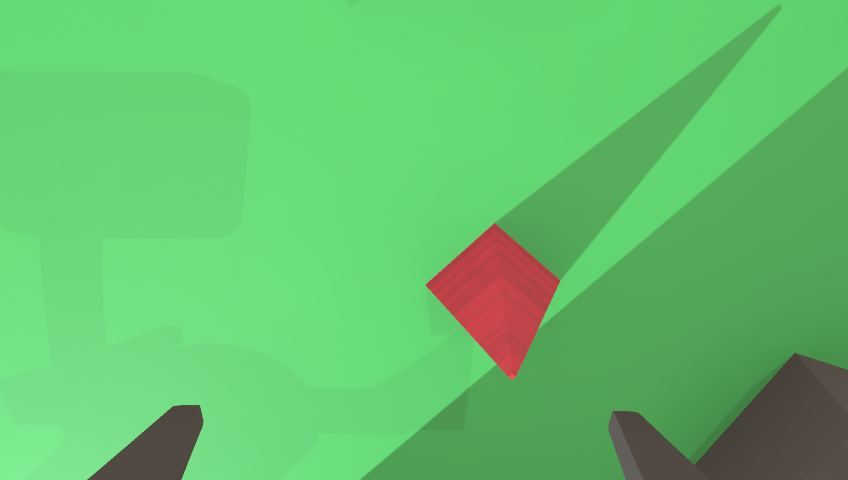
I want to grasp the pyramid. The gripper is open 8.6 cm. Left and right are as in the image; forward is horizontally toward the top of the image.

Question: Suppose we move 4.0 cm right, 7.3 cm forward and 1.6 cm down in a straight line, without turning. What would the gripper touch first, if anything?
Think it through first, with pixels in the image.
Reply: Path of the gripper's tip: (407, 416) to (634, 37)
Height above the table: 6.4 cm to 4.8 cm
Nothing is in the way.
Answer: Nothing
